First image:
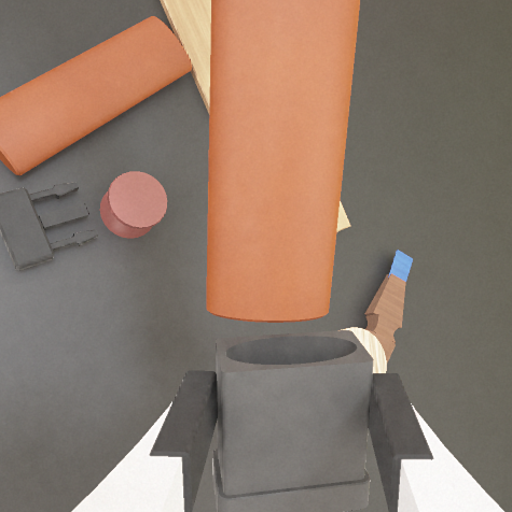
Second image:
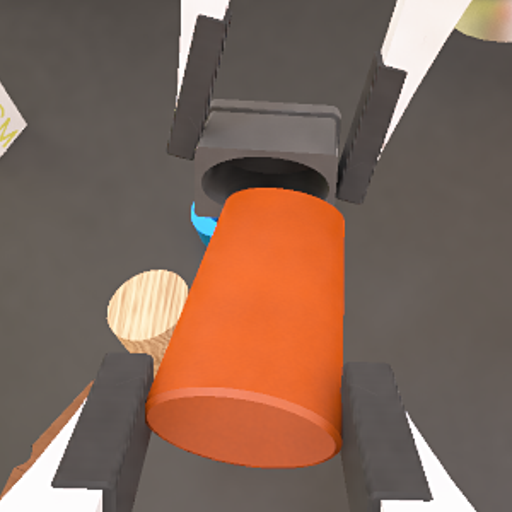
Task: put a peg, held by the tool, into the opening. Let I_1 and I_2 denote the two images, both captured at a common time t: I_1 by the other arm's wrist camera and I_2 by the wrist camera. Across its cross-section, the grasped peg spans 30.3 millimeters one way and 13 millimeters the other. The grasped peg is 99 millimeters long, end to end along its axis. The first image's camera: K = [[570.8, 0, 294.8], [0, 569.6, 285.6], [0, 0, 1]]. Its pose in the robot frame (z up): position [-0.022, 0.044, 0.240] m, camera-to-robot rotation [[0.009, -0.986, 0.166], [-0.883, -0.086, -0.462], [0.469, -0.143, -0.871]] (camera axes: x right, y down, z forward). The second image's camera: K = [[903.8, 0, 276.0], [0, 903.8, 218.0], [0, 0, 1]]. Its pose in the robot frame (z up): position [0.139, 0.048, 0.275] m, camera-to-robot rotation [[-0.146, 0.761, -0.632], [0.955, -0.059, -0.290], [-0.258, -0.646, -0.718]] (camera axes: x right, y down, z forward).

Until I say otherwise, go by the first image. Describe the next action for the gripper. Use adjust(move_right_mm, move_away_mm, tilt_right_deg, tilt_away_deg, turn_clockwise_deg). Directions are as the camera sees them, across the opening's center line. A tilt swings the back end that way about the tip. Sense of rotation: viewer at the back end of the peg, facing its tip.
adjust(6.2, -2.4, -3, 2, -6)

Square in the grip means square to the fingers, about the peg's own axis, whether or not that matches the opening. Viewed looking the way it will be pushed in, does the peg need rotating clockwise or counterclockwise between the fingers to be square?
counterclockwise

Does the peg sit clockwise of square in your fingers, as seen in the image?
Yes

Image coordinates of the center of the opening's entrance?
(292, 349)

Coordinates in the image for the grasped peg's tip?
(268, 312)

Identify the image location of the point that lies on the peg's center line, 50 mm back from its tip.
(280, 101)

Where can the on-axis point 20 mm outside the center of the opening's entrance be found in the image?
(294, 272)

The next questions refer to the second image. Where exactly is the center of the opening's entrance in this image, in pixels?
(265, 186)

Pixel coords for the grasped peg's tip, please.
(284, 212)

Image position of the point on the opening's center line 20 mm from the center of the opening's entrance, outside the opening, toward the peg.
(260, 215)

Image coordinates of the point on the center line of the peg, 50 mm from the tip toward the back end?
(268, 295)

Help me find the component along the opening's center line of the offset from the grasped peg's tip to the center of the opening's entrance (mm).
8.7 mm

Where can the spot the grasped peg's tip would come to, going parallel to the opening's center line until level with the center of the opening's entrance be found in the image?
(285, 200)

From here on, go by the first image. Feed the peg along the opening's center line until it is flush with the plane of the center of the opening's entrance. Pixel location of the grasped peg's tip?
(267, 344)

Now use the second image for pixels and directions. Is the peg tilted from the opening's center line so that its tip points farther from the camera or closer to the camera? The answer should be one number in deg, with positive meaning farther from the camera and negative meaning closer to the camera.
2

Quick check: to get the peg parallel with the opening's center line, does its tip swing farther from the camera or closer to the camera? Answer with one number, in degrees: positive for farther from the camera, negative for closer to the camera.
-2

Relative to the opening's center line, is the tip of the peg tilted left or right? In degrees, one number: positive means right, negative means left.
2
